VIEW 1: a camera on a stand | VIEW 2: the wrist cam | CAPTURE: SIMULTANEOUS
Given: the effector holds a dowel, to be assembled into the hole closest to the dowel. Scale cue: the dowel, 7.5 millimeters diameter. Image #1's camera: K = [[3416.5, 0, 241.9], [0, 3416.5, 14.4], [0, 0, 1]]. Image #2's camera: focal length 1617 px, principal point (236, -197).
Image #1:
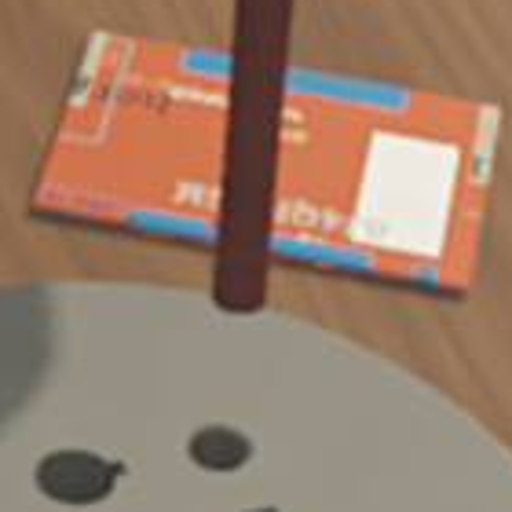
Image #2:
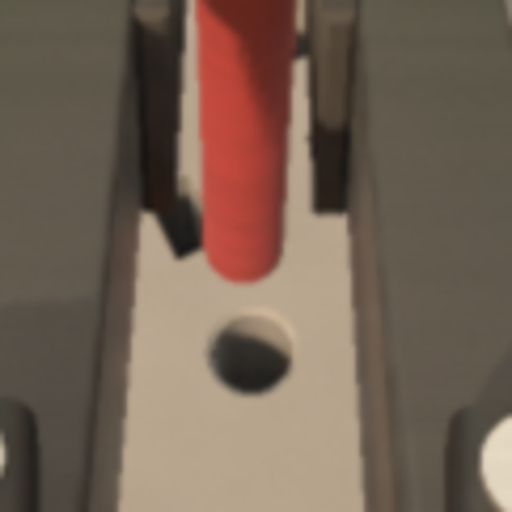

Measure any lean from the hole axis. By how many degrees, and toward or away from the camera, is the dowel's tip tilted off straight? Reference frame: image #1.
3 degrees, toward the camera.

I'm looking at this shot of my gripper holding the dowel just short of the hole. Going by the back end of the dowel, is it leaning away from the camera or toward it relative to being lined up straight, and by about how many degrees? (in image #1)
Away from the camera, 3°

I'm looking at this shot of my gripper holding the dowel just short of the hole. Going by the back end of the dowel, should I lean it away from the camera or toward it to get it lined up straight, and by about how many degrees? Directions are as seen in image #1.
Toward the camera, 3°

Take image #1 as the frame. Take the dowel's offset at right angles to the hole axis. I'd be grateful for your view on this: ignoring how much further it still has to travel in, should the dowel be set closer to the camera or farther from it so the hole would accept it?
closer

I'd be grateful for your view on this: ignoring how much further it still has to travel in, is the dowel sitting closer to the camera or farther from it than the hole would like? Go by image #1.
farther

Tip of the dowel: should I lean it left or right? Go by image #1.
Left.

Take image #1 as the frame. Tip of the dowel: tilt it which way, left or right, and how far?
3° to the left
